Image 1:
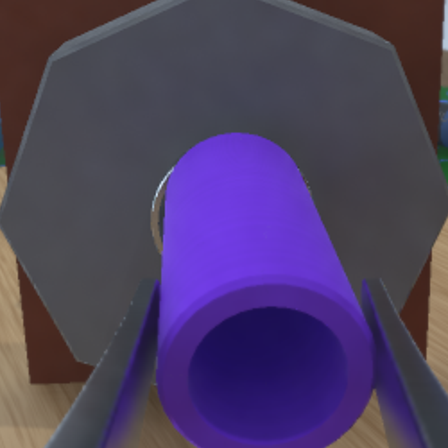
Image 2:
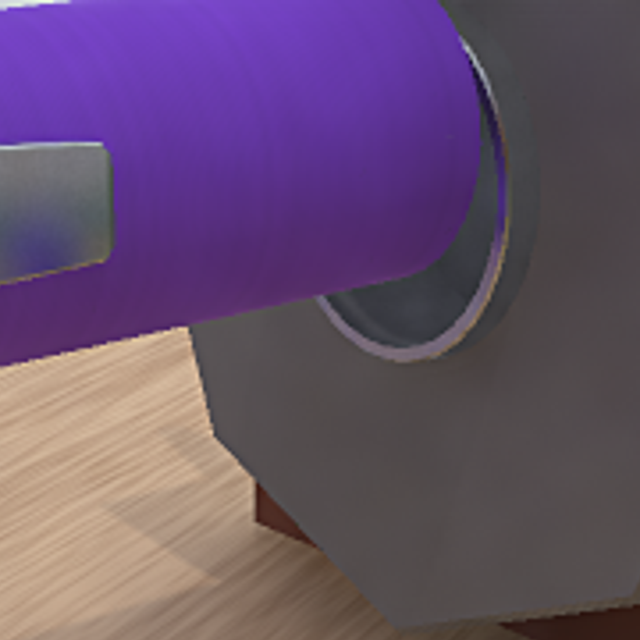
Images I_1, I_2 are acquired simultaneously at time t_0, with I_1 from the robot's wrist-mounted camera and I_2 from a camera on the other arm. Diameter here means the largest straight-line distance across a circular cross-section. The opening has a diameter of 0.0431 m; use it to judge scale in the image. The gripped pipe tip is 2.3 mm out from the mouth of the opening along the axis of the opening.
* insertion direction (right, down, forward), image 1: [-0.03, -0.25, 0.97]
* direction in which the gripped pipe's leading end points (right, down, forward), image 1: [-0.05, -0.27, 0.96]
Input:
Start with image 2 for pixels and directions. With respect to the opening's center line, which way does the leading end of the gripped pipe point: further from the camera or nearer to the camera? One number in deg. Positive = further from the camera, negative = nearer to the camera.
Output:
1
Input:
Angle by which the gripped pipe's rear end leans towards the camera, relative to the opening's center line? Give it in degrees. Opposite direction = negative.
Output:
1
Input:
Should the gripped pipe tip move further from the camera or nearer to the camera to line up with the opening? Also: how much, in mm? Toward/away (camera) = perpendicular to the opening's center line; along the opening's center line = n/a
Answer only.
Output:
2.1 mm further
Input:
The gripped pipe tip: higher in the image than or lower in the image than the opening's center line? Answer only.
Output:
higher
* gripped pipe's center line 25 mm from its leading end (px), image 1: [242, 240]
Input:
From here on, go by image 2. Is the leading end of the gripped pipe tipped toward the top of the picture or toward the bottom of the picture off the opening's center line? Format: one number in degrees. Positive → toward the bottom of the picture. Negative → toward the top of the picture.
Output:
-2
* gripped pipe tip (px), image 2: [377, 127]
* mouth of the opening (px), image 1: [233, 221]
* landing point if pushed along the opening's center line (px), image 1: [234, 196]
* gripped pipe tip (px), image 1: [235, 199]
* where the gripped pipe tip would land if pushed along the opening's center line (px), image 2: [391, 125]
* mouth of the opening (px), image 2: [387, 185]
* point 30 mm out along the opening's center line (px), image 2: [207, 213]
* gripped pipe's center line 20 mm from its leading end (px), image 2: [259, 147]
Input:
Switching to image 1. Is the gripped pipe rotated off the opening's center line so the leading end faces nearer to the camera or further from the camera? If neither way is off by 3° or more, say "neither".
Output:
neither
